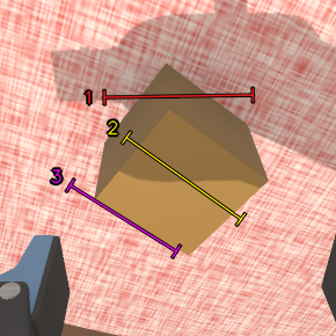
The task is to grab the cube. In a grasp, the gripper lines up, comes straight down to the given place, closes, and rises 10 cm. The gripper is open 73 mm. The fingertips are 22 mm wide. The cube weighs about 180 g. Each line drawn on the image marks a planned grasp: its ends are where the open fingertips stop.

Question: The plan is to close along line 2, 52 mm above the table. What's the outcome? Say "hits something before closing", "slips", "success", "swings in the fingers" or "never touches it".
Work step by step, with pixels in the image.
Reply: Open fingertips: (126, 137) and (240, 219)
Way in: clear.
The fingers overlap it by 6 mm from their tips.
Width at the pads: 58 mm
Once gripped, the pads press on it head-on.
Weight: about 180 g
Center of mass: (177, 159), 4 mm horizontally from the middle of where it's gripped
The pads can hold that.
Answer: success
